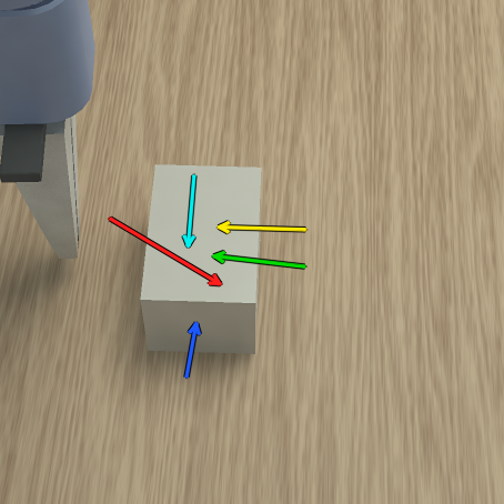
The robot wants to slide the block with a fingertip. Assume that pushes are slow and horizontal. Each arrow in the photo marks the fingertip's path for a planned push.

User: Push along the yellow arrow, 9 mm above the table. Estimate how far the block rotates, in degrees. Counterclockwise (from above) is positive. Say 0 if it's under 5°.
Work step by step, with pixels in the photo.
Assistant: The push goes from (305, 229) to (219, 227).
In the photo, it goes mostly left.
The center of mass is at (204, 258). Projected to the push's height, it's at (205, 274).
The push's line passes above the center of mass.
Pushing left, above the center of mass, turns it counterclockwise.
Answer: 25
